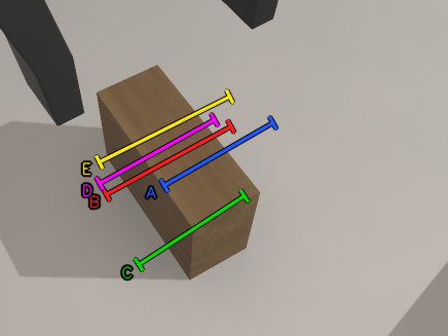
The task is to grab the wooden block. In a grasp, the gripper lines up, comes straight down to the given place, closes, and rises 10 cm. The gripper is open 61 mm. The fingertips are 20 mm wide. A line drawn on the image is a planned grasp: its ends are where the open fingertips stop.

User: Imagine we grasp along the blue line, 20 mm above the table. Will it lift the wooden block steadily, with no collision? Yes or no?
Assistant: No
